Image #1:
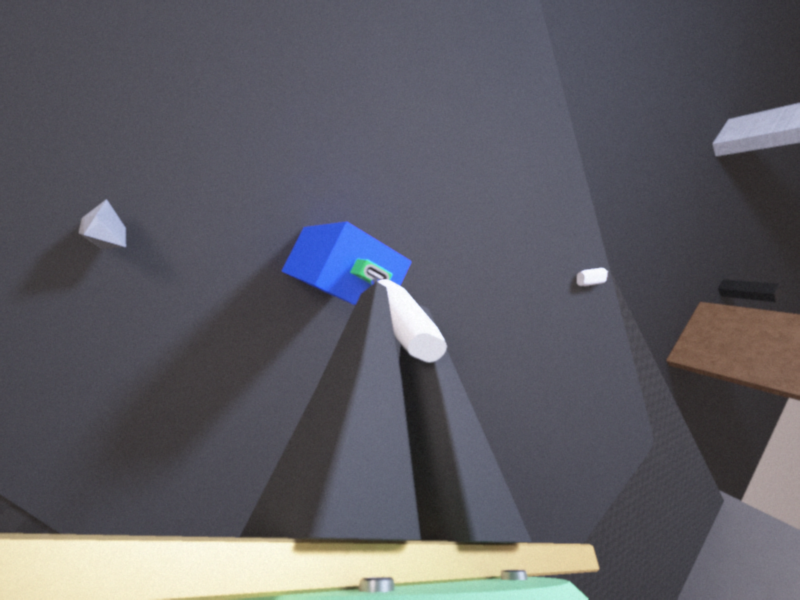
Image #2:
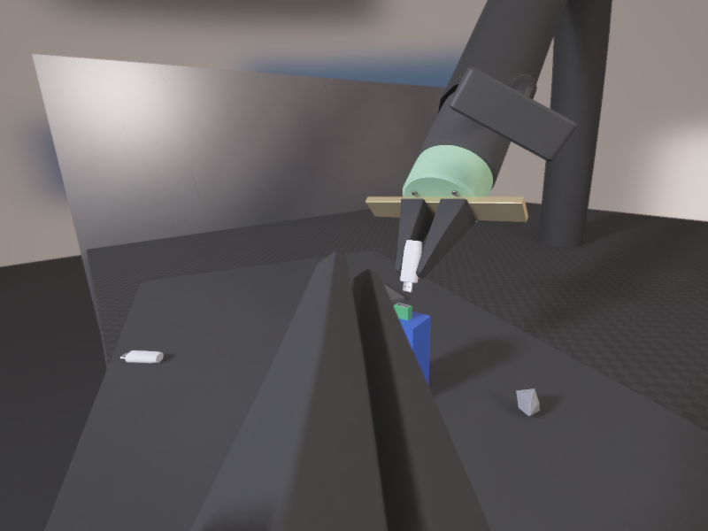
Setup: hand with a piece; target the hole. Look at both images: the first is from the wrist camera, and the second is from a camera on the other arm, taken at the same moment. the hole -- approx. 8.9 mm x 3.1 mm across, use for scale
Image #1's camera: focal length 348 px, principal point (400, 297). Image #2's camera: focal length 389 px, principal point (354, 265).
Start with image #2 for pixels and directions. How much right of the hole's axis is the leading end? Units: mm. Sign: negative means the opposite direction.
+3.1
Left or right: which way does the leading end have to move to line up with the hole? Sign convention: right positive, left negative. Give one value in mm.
-3.1
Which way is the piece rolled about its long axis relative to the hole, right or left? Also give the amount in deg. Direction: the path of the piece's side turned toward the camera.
0°
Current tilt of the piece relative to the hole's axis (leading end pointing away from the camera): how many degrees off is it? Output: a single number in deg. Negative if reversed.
-18
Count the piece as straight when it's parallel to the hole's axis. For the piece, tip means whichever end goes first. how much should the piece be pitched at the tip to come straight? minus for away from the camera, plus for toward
-18°
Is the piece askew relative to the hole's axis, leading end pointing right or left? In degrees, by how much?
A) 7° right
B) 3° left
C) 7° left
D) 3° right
C
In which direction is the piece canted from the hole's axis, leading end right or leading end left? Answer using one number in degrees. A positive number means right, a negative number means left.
-7
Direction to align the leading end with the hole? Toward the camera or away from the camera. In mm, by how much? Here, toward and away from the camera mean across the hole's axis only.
toward, 2.3 mm
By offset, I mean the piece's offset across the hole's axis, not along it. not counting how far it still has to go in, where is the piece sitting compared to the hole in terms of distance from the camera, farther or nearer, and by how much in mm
farther, 2.3 mm
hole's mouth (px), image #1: (376, 274)
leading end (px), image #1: (381, 284)
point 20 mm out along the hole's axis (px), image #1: (403, 280)
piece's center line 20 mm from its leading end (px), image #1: (403, 314)
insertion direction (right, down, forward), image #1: [-0.48, -0.14, 0.86]
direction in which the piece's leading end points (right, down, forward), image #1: [-0.36, -0.45, 0.82]
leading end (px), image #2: (407, 291)
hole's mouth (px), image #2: (403, 305)
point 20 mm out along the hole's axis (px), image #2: (403, 279)
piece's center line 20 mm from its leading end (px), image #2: (411, 264)
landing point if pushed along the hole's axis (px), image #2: (407, 304)
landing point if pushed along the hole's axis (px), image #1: (369, 281)
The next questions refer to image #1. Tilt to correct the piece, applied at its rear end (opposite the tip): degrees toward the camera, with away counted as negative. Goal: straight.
-2°
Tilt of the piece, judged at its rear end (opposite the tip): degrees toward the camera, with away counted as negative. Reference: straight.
2°
